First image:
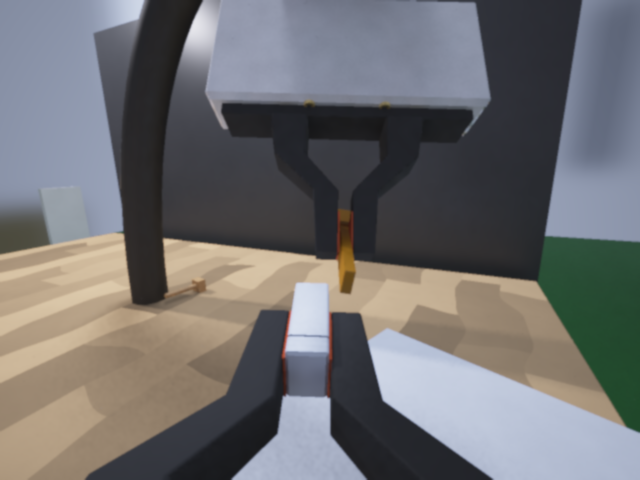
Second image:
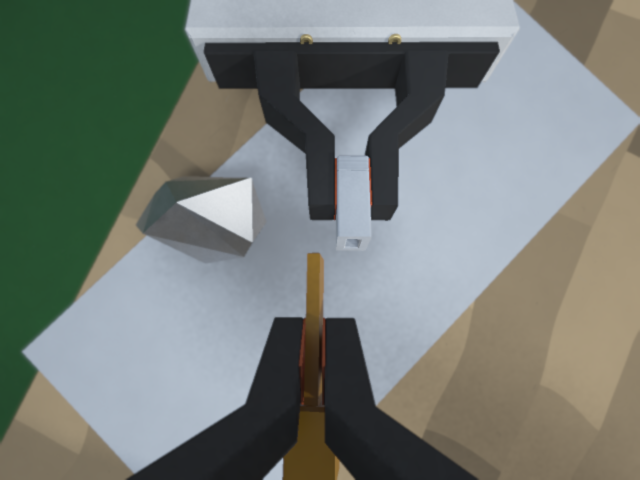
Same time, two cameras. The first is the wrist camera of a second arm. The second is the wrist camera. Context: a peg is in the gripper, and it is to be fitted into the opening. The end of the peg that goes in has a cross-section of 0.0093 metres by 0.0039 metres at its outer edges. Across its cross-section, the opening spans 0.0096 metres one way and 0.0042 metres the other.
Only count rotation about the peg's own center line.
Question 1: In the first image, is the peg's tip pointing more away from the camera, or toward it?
Toward
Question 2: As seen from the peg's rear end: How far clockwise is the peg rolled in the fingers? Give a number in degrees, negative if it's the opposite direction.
-7
